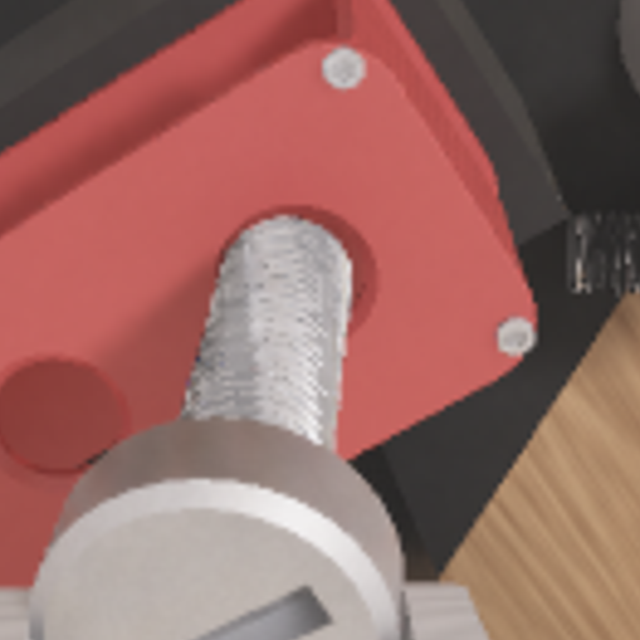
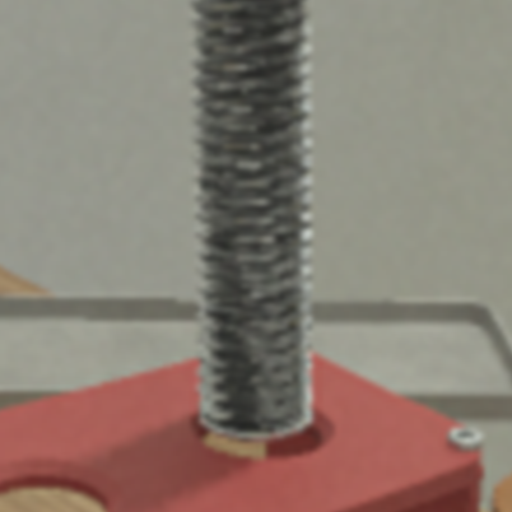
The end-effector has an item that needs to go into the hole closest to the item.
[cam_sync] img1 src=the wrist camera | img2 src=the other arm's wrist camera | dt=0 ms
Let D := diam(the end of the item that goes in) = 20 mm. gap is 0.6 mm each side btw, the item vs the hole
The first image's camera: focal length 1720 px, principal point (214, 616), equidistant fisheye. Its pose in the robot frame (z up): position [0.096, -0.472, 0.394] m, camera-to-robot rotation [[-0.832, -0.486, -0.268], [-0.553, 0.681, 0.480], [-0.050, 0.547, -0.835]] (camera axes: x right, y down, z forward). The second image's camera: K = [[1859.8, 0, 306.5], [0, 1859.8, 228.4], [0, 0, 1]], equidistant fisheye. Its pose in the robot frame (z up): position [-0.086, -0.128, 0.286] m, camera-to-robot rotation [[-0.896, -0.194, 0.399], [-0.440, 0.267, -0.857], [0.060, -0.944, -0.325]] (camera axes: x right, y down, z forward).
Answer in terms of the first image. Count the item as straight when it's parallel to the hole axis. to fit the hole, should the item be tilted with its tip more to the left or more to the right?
left

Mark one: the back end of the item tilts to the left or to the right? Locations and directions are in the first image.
left

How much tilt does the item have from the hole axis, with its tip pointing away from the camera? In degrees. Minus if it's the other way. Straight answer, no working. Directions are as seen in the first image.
0

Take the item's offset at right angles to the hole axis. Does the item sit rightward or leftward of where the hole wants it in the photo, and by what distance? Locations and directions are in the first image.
Leftward, 1.2 mm

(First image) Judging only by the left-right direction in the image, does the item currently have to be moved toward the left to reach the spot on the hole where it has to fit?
No
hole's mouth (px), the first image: (296, 281)
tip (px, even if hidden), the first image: (288, 274)
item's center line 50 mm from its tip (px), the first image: (258, 420)
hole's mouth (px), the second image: (263, 426)
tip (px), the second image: (255, 419)
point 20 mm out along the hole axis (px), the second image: (269, 318)
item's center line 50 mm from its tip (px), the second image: (251, 141)
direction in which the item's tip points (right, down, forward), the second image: [0.00, 0.94, 0.33]
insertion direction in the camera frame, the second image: [-0.06, 0.94, 0.32]
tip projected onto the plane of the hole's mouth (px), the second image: (255, 422)
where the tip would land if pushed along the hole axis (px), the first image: (288, 272)

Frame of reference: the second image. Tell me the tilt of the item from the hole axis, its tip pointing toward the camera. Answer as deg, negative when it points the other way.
0
